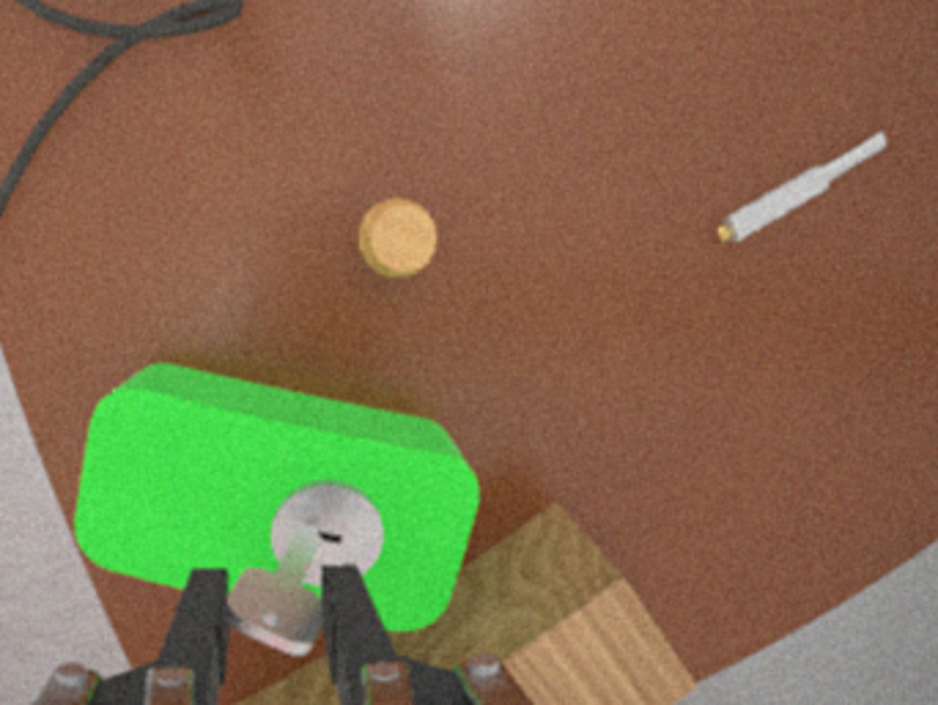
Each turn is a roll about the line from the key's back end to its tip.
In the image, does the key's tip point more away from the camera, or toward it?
away
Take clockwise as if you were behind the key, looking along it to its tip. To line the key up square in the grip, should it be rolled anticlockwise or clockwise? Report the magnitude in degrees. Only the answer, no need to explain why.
23 degrees anticlockwise
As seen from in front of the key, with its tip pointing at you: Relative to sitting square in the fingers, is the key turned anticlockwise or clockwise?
anticlockwise
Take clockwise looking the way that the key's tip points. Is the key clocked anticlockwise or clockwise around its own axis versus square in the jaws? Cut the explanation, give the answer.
clockwise
